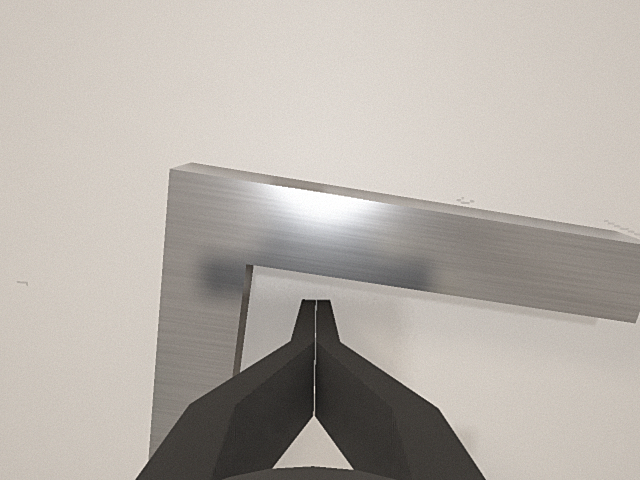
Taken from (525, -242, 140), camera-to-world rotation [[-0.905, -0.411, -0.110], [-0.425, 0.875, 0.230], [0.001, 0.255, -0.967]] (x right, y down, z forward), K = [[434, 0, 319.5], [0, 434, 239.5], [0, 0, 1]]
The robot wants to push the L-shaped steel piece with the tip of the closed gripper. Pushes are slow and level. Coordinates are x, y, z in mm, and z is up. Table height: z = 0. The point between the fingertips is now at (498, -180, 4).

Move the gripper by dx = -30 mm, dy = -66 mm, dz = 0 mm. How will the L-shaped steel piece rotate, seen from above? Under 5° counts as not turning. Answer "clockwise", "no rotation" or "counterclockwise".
counterclockwise
